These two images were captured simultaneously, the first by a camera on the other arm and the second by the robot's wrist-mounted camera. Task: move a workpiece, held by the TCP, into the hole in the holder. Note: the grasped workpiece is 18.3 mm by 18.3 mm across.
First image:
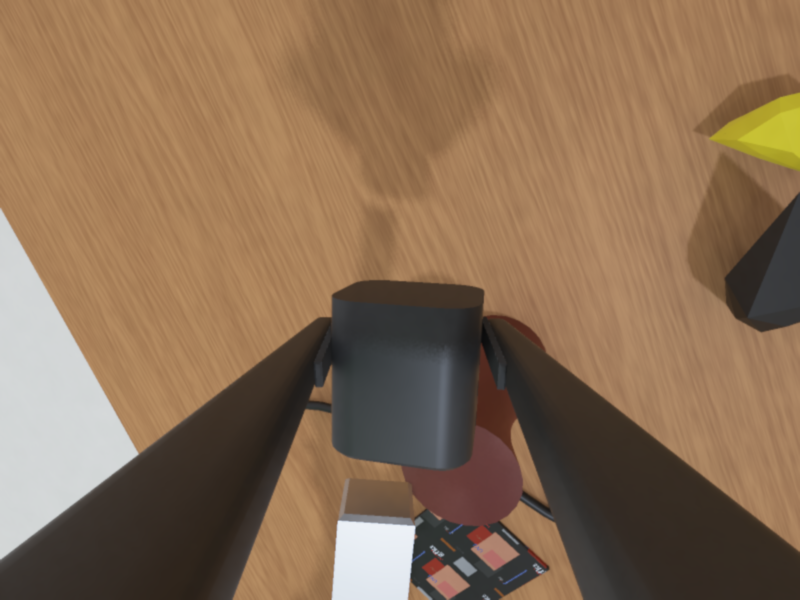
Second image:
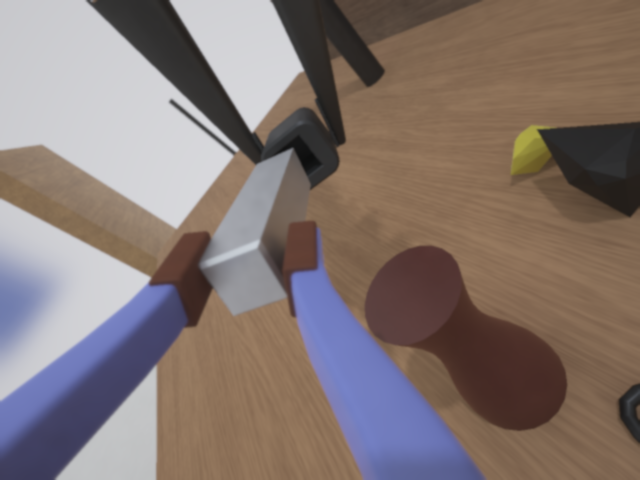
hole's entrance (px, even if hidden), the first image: (398, 436)
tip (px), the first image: (378, 496)
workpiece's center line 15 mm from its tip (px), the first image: (373, 549)
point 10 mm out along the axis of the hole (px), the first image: (397, 472)
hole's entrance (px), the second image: (296, 162)
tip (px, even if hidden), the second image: (284, 173)
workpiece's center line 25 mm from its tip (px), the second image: (277, 194)
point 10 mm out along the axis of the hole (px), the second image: (296, 168)
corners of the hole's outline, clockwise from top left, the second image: (269, 159), (299, 135), (322, 165), (293, 186)
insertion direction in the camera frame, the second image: [-0.04, -0.51, 0.86]
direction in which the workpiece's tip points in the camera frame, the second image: [0.03, -0.50, 0.87]
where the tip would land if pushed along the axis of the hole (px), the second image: (285, 162)
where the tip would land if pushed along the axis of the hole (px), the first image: (379, 439)
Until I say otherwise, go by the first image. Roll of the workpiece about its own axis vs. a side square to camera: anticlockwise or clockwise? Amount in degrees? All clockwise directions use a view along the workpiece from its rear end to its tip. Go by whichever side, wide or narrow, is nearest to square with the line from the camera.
clockwise, 1 degree
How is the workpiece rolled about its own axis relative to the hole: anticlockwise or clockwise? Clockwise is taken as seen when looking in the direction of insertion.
clockwise
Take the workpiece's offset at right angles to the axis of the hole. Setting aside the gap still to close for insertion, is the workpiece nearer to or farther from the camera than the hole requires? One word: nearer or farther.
nearer
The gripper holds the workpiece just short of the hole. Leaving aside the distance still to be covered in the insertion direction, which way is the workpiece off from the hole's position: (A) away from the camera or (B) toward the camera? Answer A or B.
B
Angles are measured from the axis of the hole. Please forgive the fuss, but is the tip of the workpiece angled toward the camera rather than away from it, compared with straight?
No
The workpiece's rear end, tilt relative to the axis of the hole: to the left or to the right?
left
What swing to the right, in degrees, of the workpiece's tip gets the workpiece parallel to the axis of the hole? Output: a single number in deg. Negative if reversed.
-3
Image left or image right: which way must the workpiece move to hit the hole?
Image right
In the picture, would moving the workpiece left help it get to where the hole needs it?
No
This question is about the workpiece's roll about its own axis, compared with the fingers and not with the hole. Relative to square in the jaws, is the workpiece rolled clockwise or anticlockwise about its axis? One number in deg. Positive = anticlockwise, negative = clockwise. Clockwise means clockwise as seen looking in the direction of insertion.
+18
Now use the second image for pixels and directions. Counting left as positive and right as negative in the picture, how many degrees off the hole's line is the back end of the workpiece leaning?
4°
